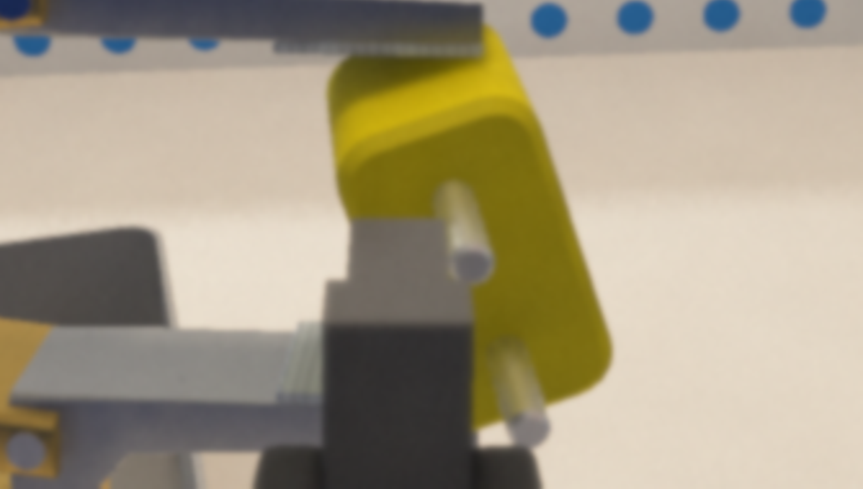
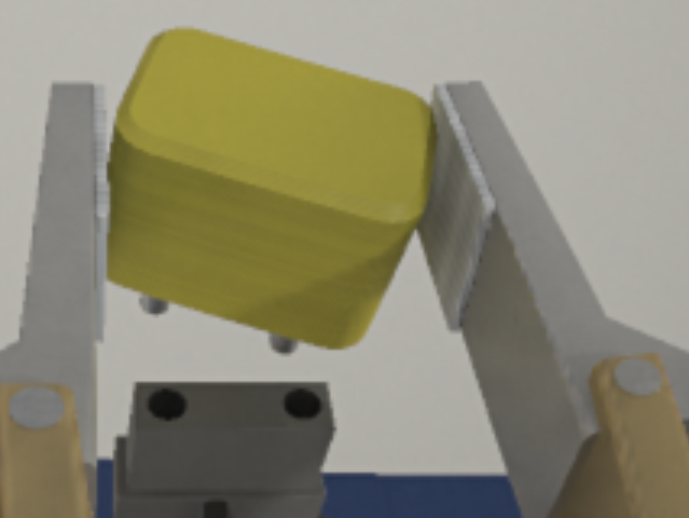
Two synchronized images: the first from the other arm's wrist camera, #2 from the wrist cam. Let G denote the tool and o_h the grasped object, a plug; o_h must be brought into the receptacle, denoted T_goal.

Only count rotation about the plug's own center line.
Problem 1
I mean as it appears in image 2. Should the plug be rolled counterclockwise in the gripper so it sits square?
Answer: yes
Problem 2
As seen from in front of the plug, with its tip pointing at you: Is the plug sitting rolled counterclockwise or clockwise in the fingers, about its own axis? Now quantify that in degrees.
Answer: counterclockwise, 18.7 deg
